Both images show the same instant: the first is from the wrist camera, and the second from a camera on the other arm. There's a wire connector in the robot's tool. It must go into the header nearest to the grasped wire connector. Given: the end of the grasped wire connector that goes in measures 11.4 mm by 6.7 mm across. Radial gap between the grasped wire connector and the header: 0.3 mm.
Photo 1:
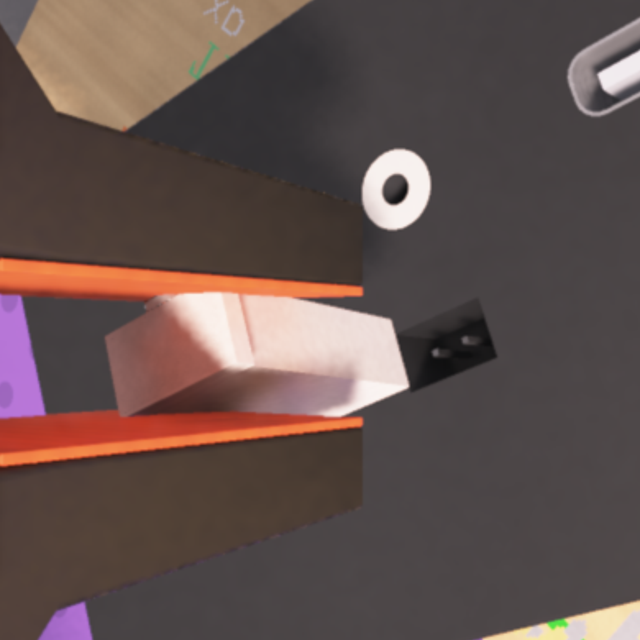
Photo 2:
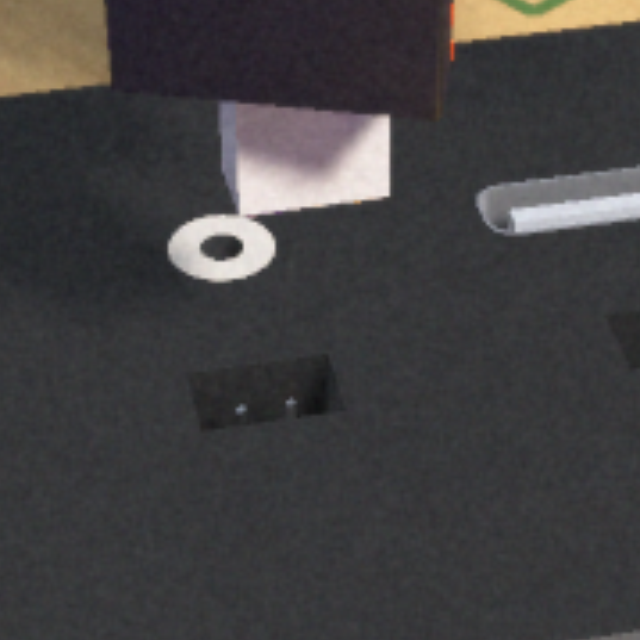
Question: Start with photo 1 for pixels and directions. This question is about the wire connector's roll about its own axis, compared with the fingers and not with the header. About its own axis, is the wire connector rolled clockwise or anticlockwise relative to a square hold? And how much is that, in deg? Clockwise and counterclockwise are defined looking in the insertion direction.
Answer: Anticlockwise, 22 degrees
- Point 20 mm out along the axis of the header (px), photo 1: [345, 337]
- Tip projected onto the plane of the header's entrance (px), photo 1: [474, 379]
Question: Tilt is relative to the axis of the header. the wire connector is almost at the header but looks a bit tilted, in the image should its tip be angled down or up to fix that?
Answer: its tip should be angled up.
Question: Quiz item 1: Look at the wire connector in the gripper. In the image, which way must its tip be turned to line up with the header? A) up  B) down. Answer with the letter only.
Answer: A
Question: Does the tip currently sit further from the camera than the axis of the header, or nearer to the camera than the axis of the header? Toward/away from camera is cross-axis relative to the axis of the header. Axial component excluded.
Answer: Nearer
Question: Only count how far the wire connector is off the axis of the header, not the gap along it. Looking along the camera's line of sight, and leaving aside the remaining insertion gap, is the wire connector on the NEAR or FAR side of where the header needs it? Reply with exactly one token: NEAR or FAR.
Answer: NEAR
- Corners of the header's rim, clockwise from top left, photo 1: [393, 334], [478, 296], [497, 357], [410, 393]
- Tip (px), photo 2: [305, 186]
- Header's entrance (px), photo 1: [443, 345]
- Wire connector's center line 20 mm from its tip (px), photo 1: [210, 354]
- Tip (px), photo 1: [353, 374]
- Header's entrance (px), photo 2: [265, 392]
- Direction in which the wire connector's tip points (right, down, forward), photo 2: [0.02, 0.84, 0.54]
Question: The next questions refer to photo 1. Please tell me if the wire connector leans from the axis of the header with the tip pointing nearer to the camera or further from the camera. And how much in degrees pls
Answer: Nearer, 1 degree
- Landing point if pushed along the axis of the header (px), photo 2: [306, 427]
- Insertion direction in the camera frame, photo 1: [0.60, 0.04, 0.80]
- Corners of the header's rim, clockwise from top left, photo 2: [186, 373], [327, 354], [346, 410], [201, 431]
